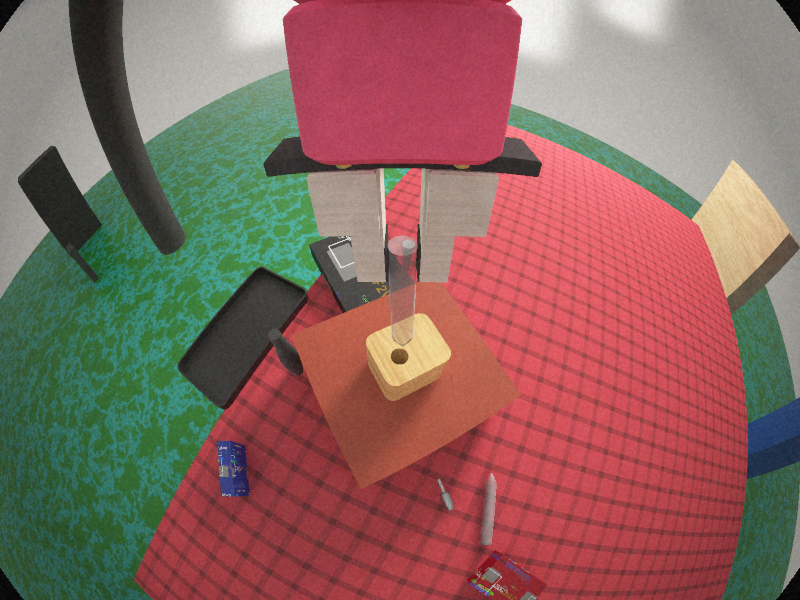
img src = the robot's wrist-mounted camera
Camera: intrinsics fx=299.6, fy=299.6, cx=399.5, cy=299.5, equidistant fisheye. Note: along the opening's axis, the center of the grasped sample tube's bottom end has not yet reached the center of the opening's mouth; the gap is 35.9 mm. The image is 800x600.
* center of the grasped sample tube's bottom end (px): [402, 344]
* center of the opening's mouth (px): [399, 356]
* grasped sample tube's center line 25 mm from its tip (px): [402, 322]
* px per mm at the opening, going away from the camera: 1.2
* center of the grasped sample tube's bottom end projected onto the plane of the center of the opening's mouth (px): [399, 364]
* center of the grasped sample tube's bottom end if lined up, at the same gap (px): [402, 335]

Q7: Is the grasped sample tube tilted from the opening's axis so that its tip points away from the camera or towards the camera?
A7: towards

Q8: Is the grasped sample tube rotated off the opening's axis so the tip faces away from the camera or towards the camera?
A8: towards

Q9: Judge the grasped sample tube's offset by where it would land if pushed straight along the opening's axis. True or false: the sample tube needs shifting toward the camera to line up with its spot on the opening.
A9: False

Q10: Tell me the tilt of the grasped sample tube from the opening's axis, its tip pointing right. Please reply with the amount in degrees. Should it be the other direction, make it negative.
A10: 4
